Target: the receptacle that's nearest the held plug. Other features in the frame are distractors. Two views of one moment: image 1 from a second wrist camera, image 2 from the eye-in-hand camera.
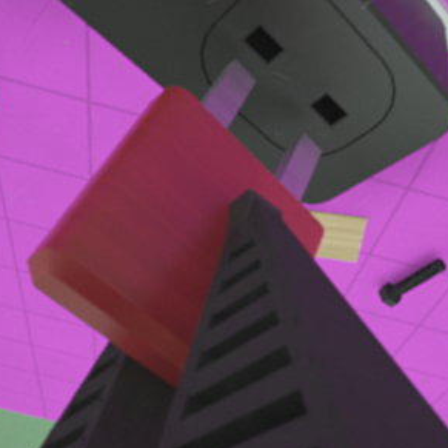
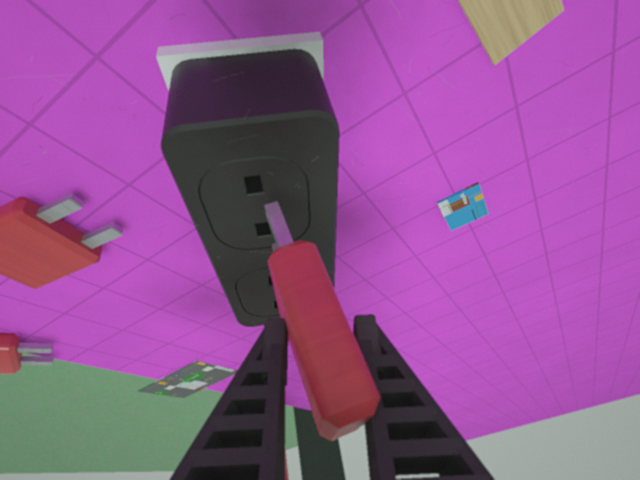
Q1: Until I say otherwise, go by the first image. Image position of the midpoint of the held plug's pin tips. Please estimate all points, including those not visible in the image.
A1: (275, 109)

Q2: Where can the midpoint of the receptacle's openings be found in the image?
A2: (297, 79)

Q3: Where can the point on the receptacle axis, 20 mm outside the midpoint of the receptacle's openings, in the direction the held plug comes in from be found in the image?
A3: (286, 133)

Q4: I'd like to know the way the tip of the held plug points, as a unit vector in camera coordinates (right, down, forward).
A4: [0.35, -0.73, 0.58]

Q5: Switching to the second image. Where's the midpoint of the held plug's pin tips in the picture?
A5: (274, 228)

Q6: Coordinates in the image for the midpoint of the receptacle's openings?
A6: (258, 209)

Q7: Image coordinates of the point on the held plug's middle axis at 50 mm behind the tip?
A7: (329, 377)

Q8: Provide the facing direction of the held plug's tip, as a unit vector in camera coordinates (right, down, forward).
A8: [-0.35, -0.80, 0.49]

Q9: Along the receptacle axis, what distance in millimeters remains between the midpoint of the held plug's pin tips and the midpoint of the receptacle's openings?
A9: 9 mm

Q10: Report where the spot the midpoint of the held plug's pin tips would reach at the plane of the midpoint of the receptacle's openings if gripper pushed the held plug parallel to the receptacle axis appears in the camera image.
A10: (272, 209)

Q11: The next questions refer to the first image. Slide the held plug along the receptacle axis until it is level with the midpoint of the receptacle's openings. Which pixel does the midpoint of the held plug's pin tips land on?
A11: (280, 87)

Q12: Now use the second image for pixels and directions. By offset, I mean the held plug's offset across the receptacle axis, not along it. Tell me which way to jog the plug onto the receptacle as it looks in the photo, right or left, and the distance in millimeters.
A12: Left, 5 millimeters

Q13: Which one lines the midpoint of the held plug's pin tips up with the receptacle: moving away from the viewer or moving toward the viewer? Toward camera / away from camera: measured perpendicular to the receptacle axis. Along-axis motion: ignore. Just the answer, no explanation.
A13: Toward

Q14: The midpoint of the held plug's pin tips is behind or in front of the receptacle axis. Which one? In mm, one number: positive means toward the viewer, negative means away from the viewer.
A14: -1

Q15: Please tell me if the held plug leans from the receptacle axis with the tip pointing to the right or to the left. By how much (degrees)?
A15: Left, 11 degrees

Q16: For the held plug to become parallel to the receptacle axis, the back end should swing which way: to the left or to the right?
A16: Left

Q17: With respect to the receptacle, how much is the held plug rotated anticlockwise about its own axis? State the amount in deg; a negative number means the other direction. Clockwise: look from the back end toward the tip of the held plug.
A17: 0

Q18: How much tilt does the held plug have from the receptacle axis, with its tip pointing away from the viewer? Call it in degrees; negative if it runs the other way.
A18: -6

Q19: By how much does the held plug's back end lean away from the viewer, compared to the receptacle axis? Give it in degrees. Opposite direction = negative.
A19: +6
